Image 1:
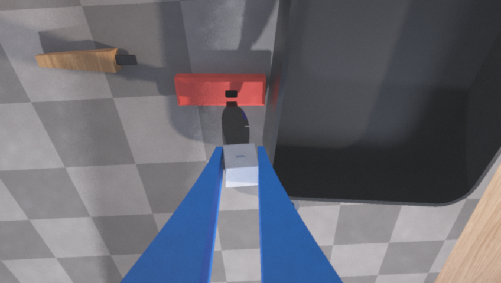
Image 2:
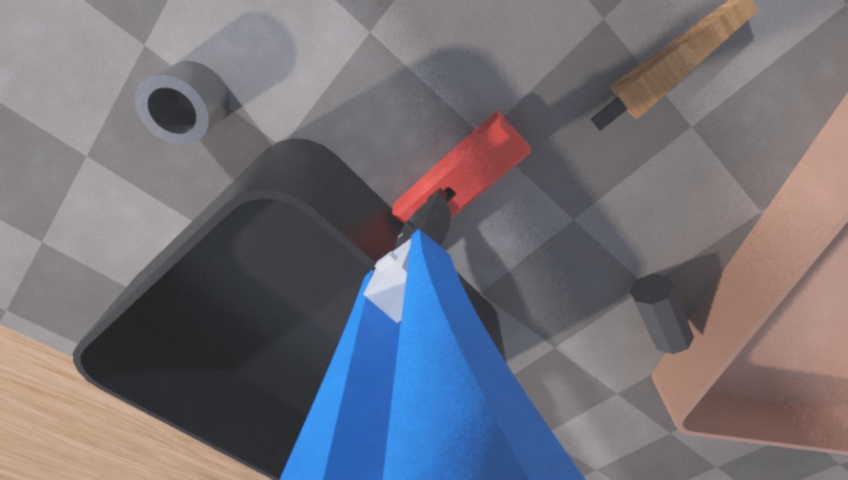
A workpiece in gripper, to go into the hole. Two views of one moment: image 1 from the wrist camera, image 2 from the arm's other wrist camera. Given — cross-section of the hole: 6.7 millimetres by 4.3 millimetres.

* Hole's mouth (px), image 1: [231, 94]
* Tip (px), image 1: [231, 104]
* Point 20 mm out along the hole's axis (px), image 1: [229, 110]
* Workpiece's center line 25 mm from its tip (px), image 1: [235, 133]
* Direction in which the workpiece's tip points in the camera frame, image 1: [-0.13, -0.65, 0.75]
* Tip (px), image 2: [437, 195]
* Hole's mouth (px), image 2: [445, 196]
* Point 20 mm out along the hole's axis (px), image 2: [447, 228]
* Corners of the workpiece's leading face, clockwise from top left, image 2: [427, 196], [440, 186], [447, 194], [434, 204]
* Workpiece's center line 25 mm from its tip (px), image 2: [422, 235]
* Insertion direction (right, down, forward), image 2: [0.01, -0.56, 0.83]
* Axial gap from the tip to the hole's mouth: 4.4 mm
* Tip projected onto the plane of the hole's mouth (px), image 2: [437, 189]
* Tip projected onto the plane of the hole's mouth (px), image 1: [231, 100]
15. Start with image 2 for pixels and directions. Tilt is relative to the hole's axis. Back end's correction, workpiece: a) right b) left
a
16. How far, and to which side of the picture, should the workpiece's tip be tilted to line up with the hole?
11° to the left
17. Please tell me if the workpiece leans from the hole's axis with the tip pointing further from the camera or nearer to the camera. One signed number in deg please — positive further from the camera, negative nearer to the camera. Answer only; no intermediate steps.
2
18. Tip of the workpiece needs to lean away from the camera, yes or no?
No
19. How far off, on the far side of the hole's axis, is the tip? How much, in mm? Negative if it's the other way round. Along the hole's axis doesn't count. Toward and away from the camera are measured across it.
-2.8
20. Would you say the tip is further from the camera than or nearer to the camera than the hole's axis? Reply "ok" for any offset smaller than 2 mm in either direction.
Nearer
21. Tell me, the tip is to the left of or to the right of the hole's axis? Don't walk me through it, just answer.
Left
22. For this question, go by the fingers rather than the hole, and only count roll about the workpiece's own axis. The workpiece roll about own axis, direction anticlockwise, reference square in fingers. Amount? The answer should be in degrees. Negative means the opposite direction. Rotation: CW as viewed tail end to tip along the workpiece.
-3
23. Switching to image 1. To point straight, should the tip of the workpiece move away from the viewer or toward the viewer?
away
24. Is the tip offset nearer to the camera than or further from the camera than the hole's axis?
Further
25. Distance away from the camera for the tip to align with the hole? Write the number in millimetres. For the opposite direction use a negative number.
-3.8
